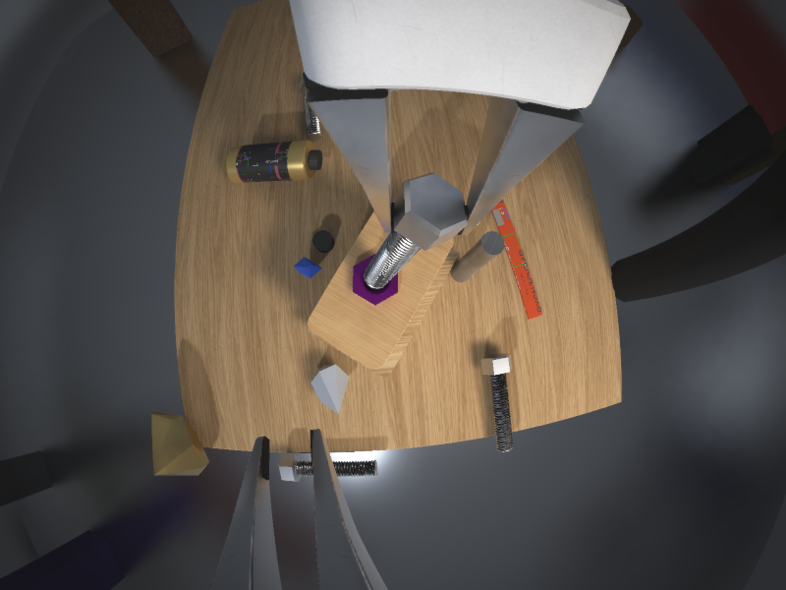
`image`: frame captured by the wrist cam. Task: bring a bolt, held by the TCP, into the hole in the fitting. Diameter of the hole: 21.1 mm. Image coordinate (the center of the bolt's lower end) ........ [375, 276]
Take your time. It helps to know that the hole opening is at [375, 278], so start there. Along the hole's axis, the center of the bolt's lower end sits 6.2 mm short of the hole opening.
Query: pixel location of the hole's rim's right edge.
[388, 278]

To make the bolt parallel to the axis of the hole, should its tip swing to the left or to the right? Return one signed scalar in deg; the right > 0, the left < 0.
18

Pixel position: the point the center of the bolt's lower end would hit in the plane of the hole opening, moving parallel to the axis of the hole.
[376, 278]

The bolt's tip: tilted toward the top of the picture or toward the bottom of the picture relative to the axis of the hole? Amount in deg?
9° down

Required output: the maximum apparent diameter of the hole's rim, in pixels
26

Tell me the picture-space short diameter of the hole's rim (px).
26

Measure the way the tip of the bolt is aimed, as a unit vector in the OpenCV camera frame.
[-0.30, 0.26, 0.92]

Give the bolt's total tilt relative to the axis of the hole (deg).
20
